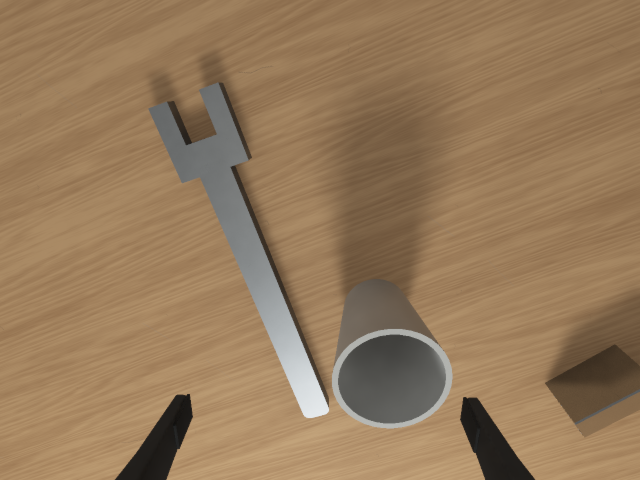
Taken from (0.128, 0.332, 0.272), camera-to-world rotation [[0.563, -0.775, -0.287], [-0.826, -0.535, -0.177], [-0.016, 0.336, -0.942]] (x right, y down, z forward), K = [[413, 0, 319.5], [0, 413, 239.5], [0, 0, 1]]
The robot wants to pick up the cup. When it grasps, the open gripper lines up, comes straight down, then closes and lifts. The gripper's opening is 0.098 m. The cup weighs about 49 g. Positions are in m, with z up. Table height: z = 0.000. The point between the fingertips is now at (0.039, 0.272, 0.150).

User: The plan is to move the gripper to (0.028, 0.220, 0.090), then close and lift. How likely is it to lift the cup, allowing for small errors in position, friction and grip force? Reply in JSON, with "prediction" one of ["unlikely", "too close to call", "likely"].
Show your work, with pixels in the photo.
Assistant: Open fingertips: (302, 382) and (487, 384)
Their height above the table: 0.090 m
Way in: clear.
Between the pads: nothing. They close 0.008 m short of it.
Answer: {"prediction": "unlikely"}
